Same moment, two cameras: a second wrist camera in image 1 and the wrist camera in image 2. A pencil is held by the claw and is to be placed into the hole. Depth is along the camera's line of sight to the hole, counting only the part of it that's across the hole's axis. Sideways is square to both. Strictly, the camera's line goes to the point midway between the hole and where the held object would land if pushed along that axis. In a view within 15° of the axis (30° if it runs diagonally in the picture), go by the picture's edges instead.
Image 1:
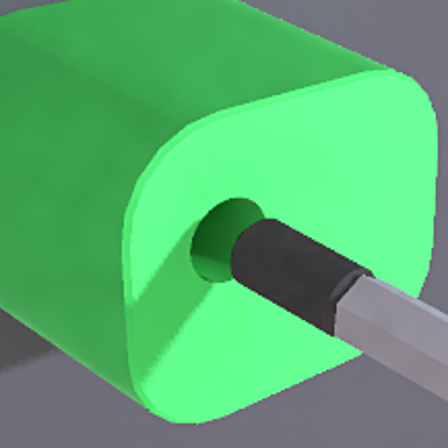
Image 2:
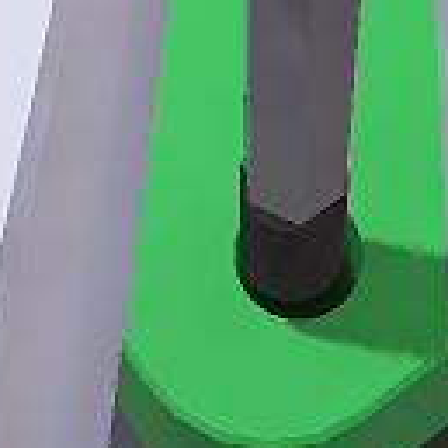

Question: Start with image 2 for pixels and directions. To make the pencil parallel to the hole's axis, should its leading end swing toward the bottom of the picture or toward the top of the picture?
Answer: Up
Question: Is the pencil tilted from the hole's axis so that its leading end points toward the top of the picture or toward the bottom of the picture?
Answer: Down
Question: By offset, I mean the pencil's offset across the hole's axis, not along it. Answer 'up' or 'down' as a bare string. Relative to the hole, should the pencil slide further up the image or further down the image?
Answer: up
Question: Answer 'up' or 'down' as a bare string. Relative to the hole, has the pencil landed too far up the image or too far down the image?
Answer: down
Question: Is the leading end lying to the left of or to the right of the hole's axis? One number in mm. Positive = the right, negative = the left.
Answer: -0.6
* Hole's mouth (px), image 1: (229,240)
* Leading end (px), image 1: (250,247)
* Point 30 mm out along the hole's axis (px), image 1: (443,363)
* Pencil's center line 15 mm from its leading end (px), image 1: (367,312)
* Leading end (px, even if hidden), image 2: (290,255)
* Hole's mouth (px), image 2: (298,253)
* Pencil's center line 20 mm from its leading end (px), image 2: (295,130)
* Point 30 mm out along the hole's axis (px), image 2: (304,127)
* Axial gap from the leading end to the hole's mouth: 4.0 mm
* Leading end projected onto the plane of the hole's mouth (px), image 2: (290,269)
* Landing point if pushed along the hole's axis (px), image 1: (224,232)
